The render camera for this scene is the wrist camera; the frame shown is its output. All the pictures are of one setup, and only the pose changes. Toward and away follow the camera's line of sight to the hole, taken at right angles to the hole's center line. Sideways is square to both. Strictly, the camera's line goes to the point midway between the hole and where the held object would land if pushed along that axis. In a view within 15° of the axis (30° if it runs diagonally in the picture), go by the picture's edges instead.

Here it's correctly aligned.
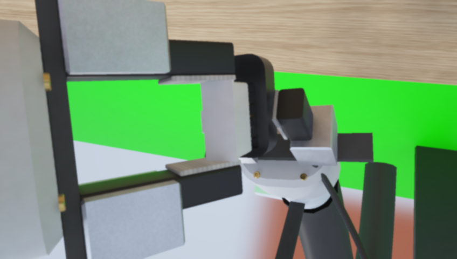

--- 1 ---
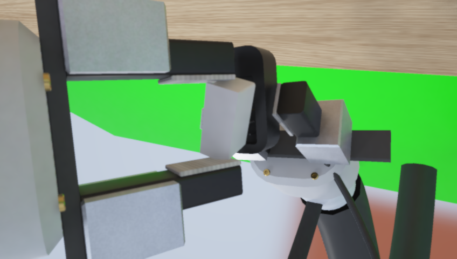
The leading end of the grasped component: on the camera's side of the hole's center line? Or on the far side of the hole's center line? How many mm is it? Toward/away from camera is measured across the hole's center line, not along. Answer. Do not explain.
0.1 mm to the far side
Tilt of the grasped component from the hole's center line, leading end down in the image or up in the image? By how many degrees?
15° up

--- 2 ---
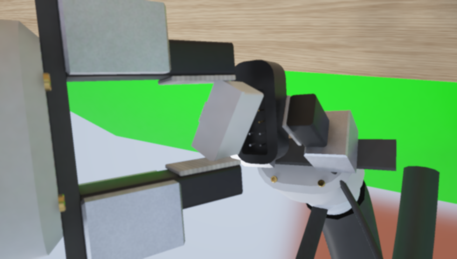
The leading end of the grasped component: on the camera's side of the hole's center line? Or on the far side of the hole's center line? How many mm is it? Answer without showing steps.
0.7 mm to the far side
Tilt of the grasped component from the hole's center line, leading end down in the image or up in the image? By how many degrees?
3° down

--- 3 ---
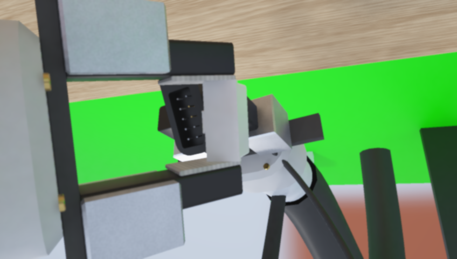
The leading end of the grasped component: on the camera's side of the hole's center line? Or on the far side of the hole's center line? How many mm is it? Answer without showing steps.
34.2 mm to the camera's side
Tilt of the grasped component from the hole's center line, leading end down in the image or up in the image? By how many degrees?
3° down

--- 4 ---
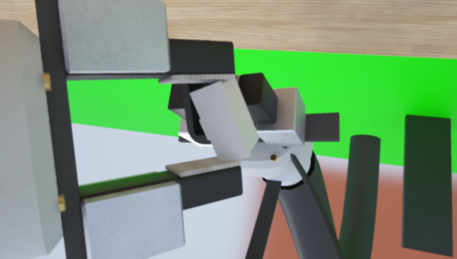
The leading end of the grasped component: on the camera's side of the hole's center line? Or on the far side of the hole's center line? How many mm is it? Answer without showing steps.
16.5 mm to the camera's side
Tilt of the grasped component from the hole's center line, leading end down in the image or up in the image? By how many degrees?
8° up

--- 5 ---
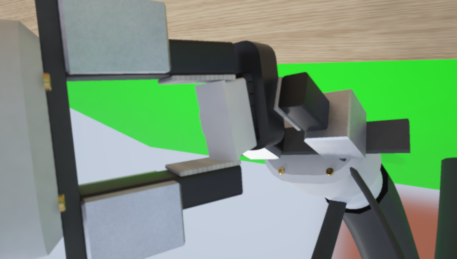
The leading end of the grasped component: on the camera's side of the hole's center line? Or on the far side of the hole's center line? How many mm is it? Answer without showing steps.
0.5 mm to the far side
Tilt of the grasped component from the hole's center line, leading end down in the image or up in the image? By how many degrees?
7° up

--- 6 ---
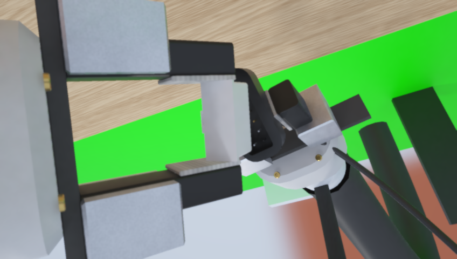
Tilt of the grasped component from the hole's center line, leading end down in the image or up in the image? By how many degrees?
7° down

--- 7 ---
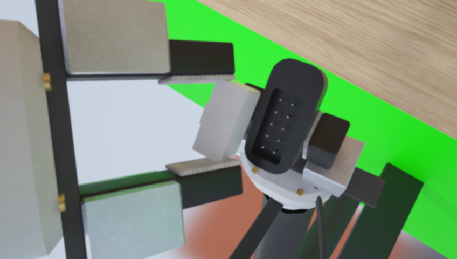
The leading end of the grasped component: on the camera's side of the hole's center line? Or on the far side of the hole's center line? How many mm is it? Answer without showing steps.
18.2 mm to the far side
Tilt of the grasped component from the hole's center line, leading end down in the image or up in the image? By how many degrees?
0°
